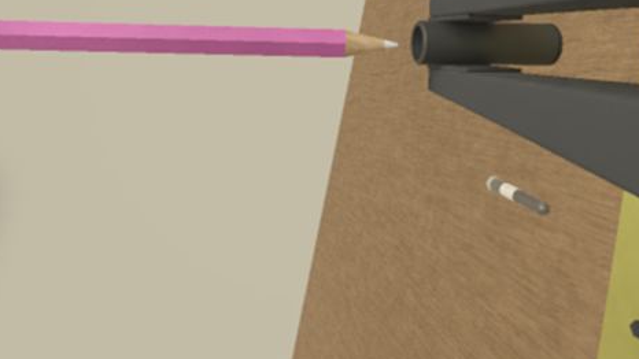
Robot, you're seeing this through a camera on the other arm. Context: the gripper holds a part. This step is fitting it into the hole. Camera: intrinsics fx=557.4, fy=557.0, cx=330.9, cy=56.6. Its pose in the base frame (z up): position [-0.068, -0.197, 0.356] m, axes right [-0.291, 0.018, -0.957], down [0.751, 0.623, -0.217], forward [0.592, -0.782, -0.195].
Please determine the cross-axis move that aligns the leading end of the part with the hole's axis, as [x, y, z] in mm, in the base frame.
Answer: [-1.5, 0.8, 0.2]
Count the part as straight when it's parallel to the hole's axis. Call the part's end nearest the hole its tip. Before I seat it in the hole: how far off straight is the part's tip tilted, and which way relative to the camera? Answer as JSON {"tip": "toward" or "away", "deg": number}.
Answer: {"tip": "toward", "deg": 7}
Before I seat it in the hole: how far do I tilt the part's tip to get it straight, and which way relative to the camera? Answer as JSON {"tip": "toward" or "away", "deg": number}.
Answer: {"tip": "away", "deg": 7}
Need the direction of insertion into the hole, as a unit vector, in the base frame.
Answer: [-0.17, -0.12, -0.98]
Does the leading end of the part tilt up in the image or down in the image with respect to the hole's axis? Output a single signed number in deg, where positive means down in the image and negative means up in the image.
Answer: 1
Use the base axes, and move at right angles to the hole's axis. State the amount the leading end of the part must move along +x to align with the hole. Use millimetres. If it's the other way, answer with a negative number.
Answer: -1.5
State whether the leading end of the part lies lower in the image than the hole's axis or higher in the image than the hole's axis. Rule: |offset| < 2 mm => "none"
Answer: none
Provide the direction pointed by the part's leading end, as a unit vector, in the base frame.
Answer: [-0.23, -0.02, -0.97]
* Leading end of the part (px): (397, 45)
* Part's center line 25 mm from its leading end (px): (309, 42)
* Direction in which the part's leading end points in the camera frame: [1.00, 0.02, 0.07]
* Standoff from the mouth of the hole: 5.4 mm
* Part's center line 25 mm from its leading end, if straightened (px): (310, 44)
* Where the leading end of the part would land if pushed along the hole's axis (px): (415, 45)
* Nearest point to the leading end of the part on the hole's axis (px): (398, 42)
